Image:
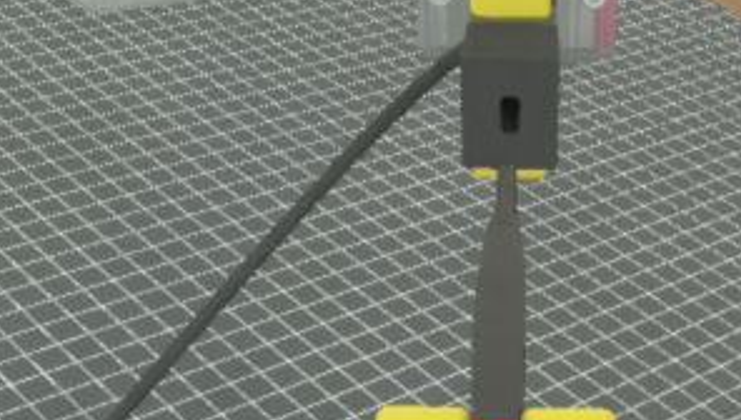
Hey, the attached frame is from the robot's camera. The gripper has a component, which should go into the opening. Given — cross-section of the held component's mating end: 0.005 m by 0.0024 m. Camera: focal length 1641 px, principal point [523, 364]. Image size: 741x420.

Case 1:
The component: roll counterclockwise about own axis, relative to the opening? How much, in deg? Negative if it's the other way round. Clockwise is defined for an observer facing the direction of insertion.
0.0
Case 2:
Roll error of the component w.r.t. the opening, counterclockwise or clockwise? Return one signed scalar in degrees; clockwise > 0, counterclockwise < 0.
0.0
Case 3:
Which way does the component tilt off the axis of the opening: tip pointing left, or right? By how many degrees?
0.0°
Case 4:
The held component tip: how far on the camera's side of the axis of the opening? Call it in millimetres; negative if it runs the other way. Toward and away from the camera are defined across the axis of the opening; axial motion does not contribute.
0
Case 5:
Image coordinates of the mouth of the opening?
[509, 114]
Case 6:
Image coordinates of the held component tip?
[506, 183]
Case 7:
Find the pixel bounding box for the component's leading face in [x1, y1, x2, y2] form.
[496, 163, 517, 202]
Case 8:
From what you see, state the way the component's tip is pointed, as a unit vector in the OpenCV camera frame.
[0.01, -0.48, 0.88]
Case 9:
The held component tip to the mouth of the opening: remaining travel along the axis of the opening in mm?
23 mm
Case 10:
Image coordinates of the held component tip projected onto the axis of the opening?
[506, 183]
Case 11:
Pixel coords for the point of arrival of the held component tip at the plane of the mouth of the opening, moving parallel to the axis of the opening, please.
[509, 114]
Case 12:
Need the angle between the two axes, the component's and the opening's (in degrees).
0.0°
